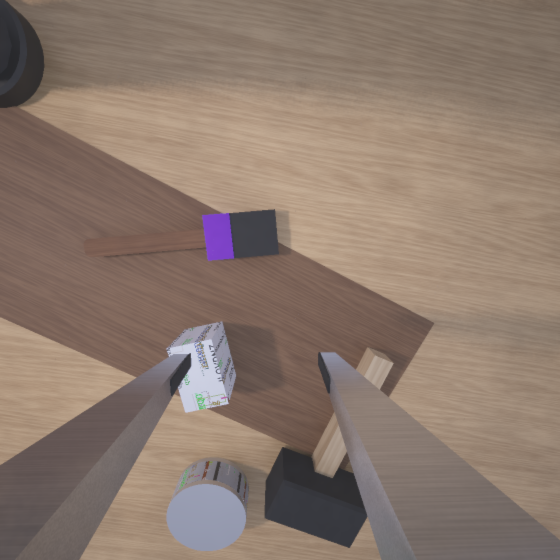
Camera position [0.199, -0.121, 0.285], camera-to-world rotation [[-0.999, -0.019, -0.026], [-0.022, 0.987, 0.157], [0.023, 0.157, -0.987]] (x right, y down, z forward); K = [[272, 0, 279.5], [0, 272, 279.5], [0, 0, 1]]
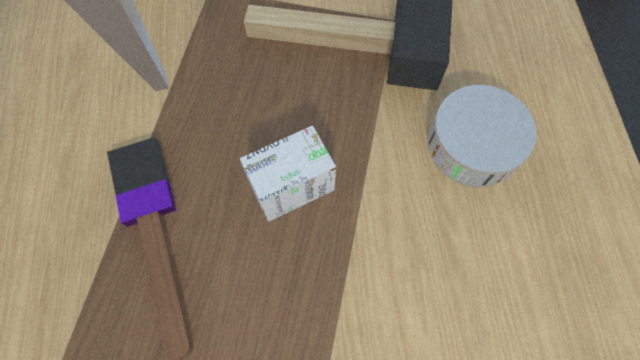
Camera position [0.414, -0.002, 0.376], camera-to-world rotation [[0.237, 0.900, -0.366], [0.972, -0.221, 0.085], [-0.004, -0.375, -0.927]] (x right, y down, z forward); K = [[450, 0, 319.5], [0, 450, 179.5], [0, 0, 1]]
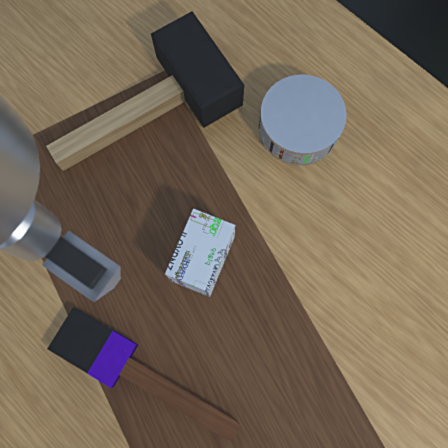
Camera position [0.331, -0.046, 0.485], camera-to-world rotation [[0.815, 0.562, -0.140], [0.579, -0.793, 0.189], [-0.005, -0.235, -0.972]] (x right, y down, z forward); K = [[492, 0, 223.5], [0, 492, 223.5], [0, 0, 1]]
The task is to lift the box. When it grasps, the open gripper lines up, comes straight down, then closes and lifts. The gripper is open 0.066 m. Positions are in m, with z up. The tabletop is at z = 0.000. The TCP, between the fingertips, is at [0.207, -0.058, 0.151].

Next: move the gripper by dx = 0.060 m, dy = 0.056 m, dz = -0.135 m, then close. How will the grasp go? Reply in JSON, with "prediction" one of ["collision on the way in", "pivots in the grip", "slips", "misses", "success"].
{"prediction": "success"}
